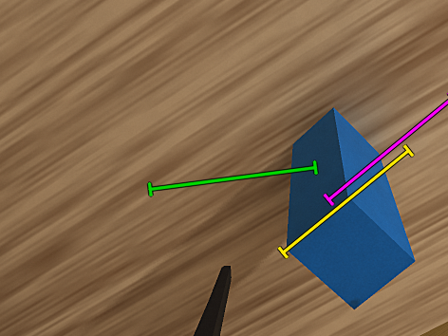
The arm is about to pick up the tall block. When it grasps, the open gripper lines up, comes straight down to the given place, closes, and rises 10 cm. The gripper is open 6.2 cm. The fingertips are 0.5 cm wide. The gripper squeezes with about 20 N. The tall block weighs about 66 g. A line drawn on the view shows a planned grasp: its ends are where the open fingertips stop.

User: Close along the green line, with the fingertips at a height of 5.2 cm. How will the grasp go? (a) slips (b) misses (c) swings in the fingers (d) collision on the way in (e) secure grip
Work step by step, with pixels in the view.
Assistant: Open fingertips: (150, 189) and (315, 167)
Way in: a finger hits the tall block at (318, 221).
Answer: d
